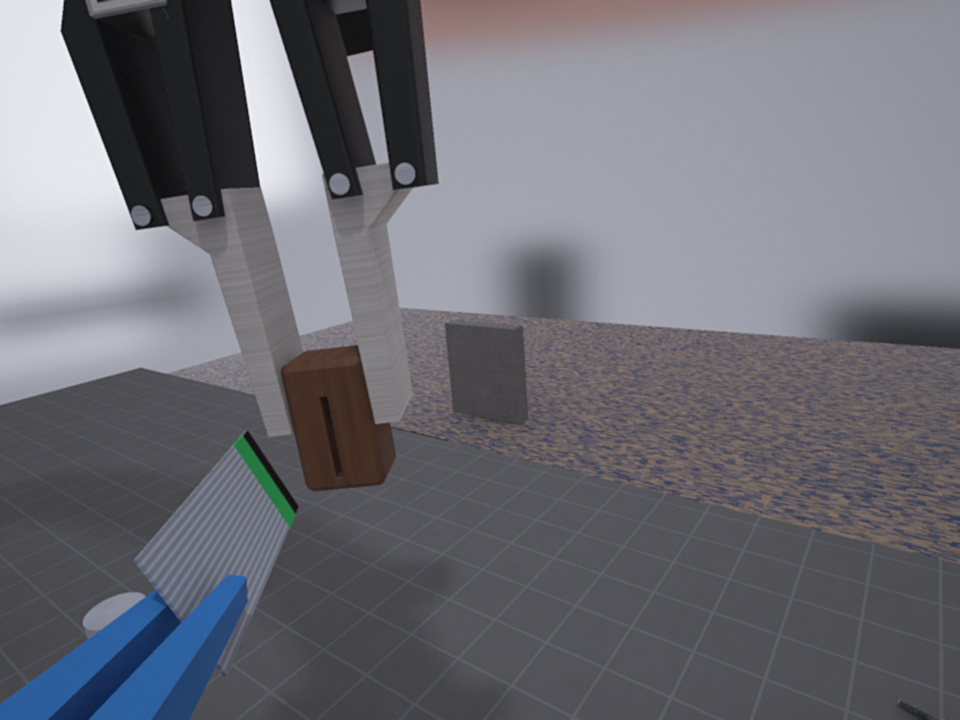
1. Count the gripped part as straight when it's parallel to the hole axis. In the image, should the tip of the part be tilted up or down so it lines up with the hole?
up
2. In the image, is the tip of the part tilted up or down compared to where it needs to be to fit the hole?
down
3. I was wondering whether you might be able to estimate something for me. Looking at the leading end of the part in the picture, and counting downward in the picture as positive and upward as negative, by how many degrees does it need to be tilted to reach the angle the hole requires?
-3°
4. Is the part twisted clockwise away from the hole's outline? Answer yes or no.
No
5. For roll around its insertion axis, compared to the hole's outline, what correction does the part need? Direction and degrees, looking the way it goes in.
Clockwise 20°
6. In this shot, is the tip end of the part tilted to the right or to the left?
It's tilted to the left.
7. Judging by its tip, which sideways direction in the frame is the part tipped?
Left
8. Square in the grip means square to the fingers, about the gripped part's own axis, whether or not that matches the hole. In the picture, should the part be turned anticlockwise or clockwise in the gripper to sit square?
clockwise
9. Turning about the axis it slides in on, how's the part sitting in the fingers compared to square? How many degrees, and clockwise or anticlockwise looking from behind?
32 degrees anticlockwise
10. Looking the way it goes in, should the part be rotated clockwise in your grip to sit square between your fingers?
Yes
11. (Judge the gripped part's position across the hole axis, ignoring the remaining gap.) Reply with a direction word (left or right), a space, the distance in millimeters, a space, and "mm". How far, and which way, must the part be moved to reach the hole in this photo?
right 7.5 mm
